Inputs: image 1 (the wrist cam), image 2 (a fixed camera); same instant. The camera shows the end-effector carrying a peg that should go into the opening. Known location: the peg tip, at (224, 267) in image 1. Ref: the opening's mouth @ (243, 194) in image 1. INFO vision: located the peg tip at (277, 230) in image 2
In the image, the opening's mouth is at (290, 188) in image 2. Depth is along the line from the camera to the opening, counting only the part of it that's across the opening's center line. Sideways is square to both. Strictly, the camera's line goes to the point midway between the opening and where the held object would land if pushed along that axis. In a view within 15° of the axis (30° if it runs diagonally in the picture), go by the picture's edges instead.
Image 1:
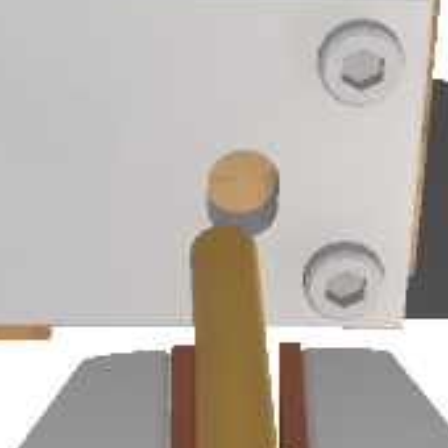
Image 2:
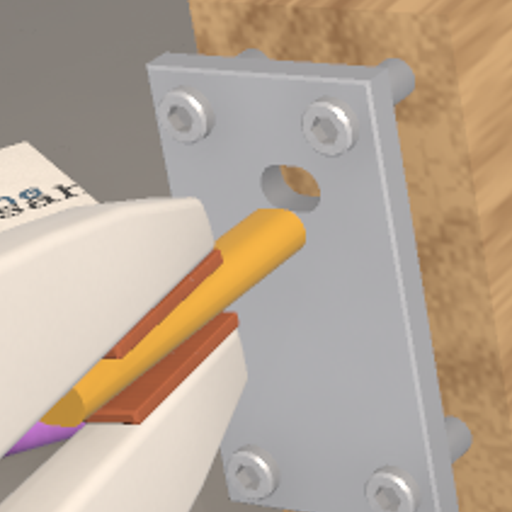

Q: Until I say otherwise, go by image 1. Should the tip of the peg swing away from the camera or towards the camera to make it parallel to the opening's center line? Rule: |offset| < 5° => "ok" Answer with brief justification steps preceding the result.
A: Tip at (224, 267)
20 mm back along its center line: (235, 412)
If it were straight, that would be at (235, 412)
The difference has a component of 0.0 px towards the camera
At about 11.57 px/mm, that's 0.0 / 11.57 = 0.0 mm
Its back end leans asin(0.0 / 20) = 0° that way
Final answer: ok
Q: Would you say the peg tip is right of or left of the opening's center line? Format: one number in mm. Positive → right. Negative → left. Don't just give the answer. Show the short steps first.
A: Tip at (224, 267), opening at (243, 194)
Gap along the axis ≈ 7.3 mm
Pushed straight in, it lands at (220, 221)
Its miss has a component of 24.3 px left
Scale that way ≈ 12.19 px/mm
Offset = 24.3 / 12.19 = 2.0 mm
Final answer: -2.0
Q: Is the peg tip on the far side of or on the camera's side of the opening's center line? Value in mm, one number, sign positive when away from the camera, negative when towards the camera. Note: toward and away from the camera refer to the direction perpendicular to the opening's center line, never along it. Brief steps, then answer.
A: Image 1: tip at (224, 267), opening at (243, 194)
Image 2: tip at (277, 230), opening at (290, 188)
Let g be the gap along the axis, d the offset away from image 1's camera, and s the offset to the right in image 1
s ≈ -2.0 mm
In image 1 it looks 5.6 mm out along the axis: 0.49 g + 0.87 d + 0.01 s = 5.6
In image 2 it looks 4.0 mm out along the axis: 0.67 g - 0.66 d - 0.35 s = 4.0
Solving: g = 7.3 mm, d = 2.4 mm
Final answer: 2.4
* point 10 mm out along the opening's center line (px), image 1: (249, 257)
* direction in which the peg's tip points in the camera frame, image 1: [-0.04, -0.51, 0.86]
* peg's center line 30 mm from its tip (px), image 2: (122, 349)
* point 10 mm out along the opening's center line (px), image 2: (242, 224)
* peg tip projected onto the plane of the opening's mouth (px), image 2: (311, 203)
